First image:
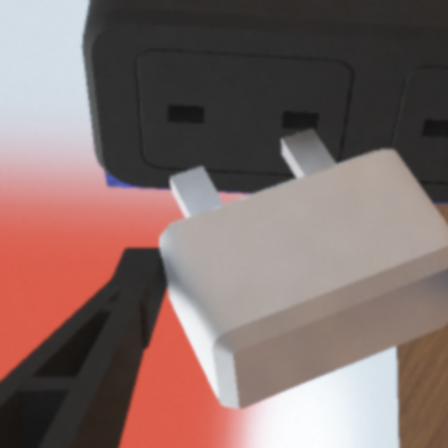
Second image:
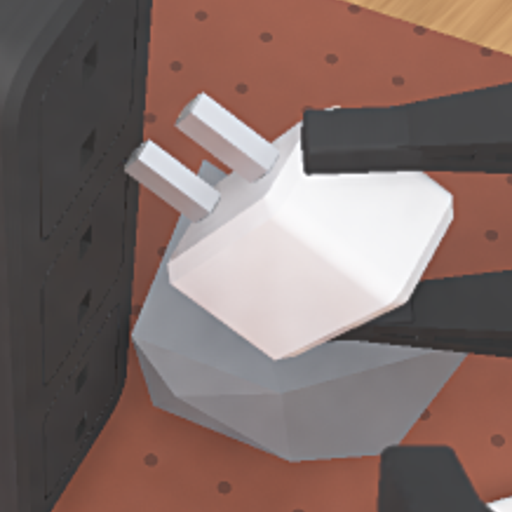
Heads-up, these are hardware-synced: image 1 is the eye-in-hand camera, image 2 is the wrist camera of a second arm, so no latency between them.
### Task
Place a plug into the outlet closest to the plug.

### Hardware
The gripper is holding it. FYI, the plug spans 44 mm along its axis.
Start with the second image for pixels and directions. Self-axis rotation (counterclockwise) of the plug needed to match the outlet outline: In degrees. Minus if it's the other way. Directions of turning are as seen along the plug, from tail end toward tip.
-5

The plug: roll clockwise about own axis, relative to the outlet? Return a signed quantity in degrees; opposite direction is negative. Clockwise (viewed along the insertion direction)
-5

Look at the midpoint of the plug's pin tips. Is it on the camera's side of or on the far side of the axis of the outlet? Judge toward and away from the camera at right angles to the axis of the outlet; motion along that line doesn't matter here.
Far side

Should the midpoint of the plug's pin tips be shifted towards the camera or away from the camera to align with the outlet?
Towards

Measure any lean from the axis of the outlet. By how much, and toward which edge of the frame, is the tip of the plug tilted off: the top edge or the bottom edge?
12° toward the top edge

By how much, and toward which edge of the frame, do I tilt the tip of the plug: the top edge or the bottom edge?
12° toward the bottom edge

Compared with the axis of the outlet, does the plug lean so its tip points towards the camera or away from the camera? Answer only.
Towards

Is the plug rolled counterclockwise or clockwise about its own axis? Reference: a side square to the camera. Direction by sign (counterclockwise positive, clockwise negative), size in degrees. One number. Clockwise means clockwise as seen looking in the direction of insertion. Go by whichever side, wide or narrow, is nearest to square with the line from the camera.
-29
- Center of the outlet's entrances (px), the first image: [243, 117]
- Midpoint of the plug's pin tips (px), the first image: [242, 158]
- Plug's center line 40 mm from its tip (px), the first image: [337, 320]
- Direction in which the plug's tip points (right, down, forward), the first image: [-0.43, -0.73, 0.53]
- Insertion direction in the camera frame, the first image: [-0.01, -0.81, 0.59]
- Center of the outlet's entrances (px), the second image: [88, 108]
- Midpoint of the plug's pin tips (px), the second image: [159, 131]
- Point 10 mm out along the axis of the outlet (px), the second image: [143, 133]
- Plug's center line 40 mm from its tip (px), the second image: [351, 276]
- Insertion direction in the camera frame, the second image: [-0.87, -0.44, 0.20]
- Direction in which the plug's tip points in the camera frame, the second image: [-0.80, -0.56, -0.21]
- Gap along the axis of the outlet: 0.0121 m
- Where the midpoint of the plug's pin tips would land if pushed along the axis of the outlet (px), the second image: [93, 101]
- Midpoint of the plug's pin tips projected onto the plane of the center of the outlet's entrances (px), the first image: [244, 111]
